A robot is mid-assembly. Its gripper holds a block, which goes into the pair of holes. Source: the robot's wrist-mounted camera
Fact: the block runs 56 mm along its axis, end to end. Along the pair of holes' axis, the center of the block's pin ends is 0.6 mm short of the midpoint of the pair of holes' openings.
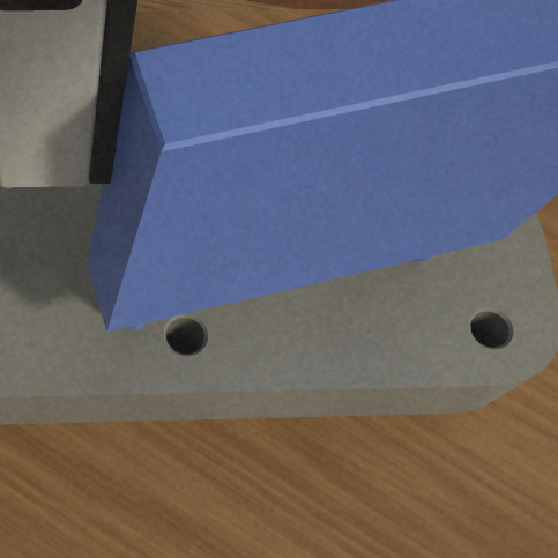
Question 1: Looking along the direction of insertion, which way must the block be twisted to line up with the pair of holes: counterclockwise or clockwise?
clockwise
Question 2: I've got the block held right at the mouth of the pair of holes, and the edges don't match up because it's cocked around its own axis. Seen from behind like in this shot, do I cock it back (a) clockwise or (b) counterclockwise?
a
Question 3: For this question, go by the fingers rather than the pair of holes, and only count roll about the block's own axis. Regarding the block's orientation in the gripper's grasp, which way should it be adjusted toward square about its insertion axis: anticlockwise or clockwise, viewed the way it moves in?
Clockwise
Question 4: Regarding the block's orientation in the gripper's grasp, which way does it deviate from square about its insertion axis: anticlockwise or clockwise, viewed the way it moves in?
Anticlockwise
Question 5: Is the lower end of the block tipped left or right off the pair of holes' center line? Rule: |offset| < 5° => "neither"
neither
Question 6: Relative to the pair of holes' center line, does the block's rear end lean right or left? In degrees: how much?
Right, 1°
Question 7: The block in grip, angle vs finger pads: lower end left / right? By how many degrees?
Left, 1°
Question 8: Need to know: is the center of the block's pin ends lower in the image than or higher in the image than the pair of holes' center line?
Higher
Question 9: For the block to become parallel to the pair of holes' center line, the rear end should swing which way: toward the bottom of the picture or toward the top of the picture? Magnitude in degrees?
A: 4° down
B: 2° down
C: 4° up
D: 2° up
D
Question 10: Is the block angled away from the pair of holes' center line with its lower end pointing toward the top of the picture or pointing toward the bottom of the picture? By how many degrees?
Up, 2°
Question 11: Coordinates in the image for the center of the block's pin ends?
(277, 280)
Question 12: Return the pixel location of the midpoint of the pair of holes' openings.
(339, 331)
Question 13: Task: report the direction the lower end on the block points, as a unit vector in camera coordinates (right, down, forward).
[-0.05, 0.32, 0.95]
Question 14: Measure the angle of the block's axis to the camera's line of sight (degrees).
27°
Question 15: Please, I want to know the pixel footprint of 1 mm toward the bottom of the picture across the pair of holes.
6.8
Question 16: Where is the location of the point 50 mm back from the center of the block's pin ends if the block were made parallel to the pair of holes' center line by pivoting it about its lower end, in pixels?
(408, 62)
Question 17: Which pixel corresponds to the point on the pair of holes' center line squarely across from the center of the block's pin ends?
(340, 330)
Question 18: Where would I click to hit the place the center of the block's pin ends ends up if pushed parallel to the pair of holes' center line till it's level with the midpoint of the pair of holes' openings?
(276, 282)
